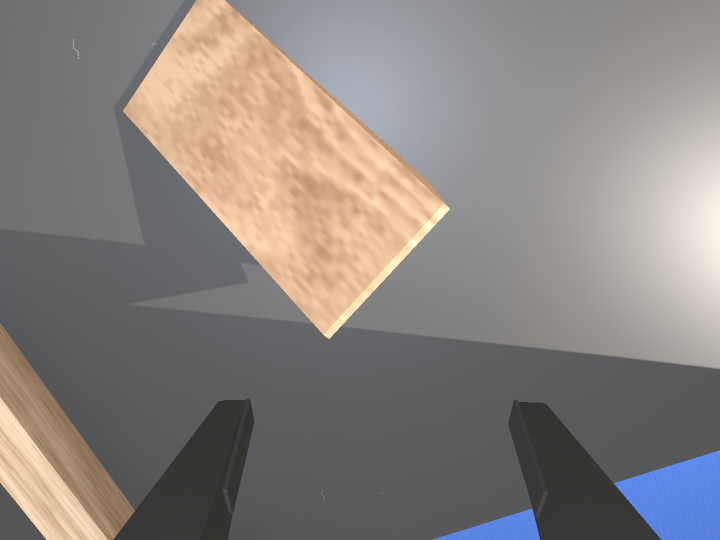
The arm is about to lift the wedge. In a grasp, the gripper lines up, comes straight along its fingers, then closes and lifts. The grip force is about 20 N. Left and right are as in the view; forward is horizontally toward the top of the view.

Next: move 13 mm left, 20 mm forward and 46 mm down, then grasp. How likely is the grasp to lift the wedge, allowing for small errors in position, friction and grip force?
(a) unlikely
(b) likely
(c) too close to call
a

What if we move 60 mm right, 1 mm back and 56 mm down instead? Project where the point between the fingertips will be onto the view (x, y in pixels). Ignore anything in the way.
[544, 322]

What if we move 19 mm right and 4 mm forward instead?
[459, 397]

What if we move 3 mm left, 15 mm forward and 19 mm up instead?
[371, 403]

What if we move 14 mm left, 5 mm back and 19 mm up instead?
[317, 483]

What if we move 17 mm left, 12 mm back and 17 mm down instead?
[320, 411]

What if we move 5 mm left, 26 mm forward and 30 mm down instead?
[362, 274]

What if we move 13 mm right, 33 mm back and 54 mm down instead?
[410, 401]
